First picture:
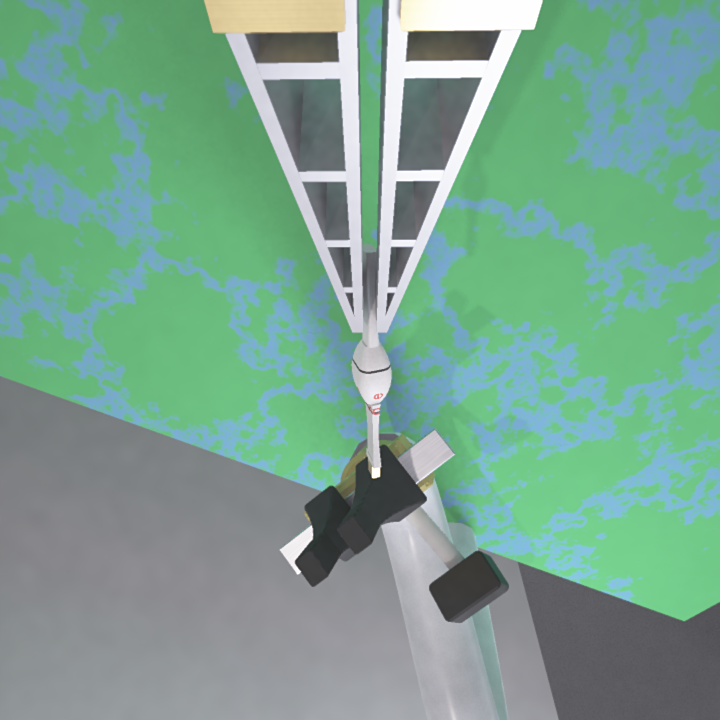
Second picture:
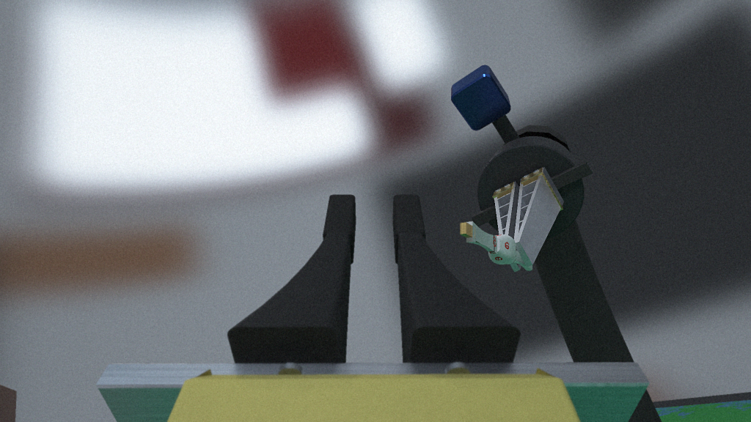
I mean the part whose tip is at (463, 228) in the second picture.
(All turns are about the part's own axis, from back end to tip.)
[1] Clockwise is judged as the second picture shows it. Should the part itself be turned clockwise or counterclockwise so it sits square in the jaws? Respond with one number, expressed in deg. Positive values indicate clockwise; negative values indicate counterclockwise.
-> -19

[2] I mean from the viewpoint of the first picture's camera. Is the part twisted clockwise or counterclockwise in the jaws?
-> Counterclockwise

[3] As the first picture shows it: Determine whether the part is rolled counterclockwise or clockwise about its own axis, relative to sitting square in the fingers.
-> Counterclockwise
